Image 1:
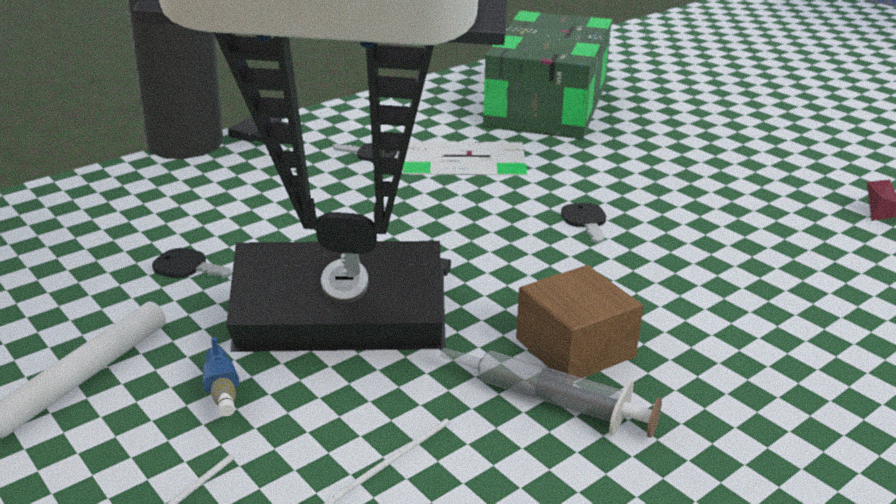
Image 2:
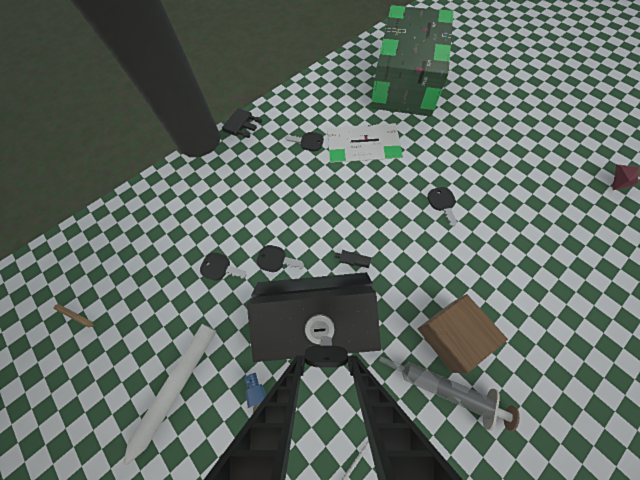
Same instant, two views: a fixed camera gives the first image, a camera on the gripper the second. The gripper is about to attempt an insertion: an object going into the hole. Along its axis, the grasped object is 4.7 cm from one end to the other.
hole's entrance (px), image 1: (344, 278)
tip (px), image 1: (351, 275)
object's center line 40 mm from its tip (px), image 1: (345, 225)
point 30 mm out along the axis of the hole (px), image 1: (339, 244)
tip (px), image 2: (325, 337)
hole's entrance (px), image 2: (319, 330)
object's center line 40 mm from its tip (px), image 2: (326, 359)
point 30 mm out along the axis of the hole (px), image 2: (319, 346)
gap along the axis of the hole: 7.7 mm
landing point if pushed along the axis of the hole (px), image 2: (324, 333)
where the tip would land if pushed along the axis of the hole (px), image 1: (352, 283)
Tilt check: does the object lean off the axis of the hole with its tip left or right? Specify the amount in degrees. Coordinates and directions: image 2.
0 deg
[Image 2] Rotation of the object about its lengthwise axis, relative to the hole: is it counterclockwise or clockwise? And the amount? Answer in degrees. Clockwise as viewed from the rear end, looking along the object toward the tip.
clockwise, 5 deg
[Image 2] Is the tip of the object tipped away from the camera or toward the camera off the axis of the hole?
away
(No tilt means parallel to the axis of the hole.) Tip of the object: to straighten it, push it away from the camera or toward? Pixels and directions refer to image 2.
Toward
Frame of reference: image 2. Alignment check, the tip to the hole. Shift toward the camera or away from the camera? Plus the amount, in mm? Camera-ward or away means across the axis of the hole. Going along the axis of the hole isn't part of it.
toward, 2.7 mm
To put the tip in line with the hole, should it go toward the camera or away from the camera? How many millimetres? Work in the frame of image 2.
toward, 2.7 mm
